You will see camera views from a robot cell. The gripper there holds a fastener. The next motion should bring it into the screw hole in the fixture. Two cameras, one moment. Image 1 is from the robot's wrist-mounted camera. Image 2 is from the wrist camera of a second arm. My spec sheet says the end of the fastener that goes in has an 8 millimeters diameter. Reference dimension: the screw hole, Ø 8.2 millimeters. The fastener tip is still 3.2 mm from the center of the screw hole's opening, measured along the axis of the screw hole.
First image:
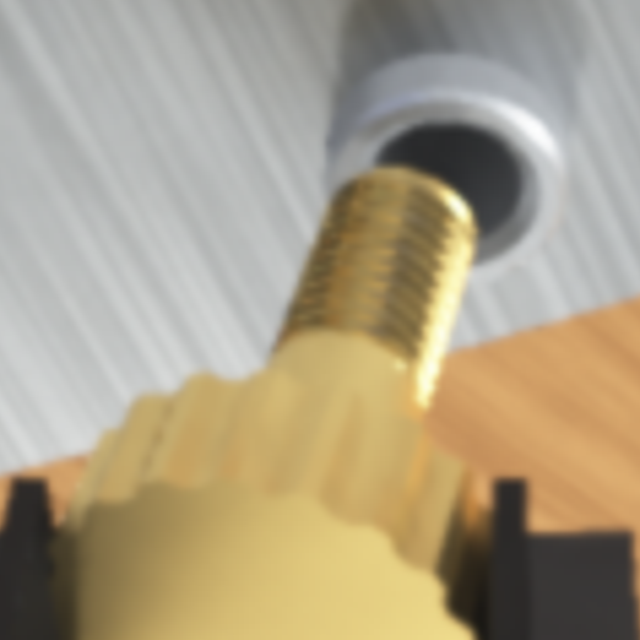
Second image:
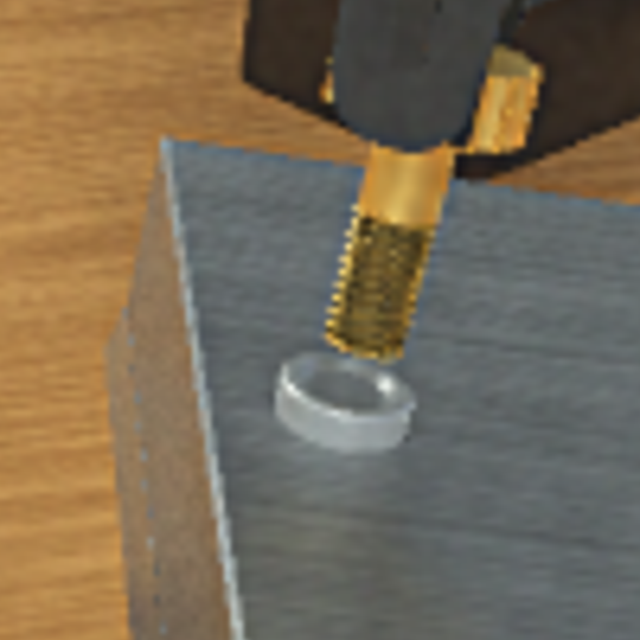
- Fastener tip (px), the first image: [401, 226]
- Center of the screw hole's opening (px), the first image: [444, 194]
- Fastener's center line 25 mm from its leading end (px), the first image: [284, 560]
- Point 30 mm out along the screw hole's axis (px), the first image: [430, 601]
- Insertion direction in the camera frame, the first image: [0.00, -0.43, 0.90]
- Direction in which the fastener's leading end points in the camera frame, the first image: [0.17, -0.42, 0.89]
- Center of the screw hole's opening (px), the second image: [347, 383]
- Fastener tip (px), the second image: [363, 345]
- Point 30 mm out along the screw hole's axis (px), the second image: [414, 100]
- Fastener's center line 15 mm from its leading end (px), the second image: [401, 199]
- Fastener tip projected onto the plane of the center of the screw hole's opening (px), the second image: [356, 374]
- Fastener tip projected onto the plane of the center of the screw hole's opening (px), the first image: [403, 189]
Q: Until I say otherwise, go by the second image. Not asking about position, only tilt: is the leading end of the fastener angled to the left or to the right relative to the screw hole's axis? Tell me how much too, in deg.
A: Left, 1°
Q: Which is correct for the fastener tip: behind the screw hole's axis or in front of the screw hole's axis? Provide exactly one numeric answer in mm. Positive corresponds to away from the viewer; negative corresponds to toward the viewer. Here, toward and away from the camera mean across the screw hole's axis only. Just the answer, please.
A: 2.1
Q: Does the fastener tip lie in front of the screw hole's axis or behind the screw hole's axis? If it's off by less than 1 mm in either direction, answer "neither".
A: Behind
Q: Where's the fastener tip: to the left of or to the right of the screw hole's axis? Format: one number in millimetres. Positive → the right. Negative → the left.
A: 0.6
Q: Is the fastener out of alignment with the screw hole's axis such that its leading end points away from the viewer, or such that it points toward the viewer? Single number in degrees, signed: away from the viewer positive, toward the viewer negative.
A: -10
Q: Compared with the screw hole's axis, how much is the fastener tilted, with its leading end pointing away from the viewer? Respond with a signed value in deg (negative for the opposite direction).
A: -10
